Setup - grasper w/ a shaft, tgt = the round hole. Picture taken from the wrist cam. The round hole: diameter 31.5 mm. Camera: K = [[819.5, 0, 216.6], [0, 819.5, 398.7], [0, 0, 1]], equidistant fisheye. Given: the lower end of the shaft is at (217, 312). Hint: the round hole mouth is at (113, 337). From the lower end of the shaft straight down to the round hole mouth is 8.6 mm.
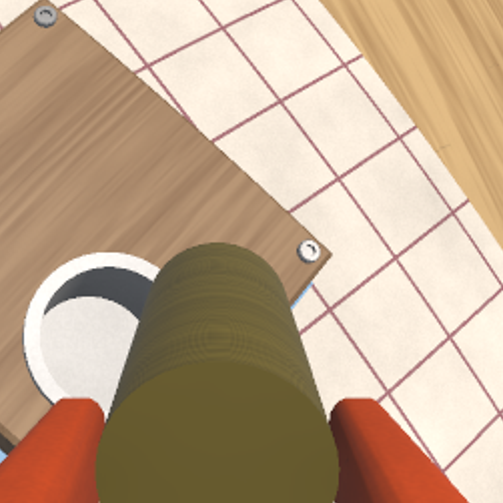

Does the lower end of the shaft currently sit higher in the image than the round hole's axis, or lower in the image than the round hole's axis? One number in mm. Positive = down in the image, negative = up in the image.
-5.0
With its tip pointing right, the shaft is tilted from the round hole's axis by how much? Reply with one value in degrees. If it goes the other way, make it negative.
16
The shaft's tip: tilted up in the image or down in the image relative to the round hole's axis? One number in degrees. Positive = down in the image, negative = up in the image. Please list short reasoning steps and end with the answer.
Tip at (217, 312)
50 mm back along its center line: (217, 397)
If it were straight, that would be at (321, 240)
The difference has a component of 153.3 px down in the image
At about 6.3 px/mm, that's 153.3 / 6.3 = 24.3 mm
Its rear end leans asin(24.3 / 50) = 29° that way, so its tip points up in the image
Answer: -29
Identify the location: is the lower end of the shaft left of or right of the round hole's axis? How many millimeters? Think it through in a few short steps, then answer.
Tip at (217, 312), round hole at (113, 337)
Gap along the axis ≈ 8.6 mm
Pushed straight in, it lands at (204, 321)
Its miss has a component of 91.4 px right
Scale that way ≈ 4.47 px/mm
Offset = 91.4 / 4.47 = 20.4 mm
Answer: 20.4 mm right
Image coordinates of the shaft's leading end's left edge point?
(146, 301)
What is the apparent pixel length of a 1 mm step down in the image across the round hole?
4.6
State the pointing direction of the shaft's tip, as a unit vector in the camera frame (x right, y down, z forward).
[0.00, -0.36, 0.93]
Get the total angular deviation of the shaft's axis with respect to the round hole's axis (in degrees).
34
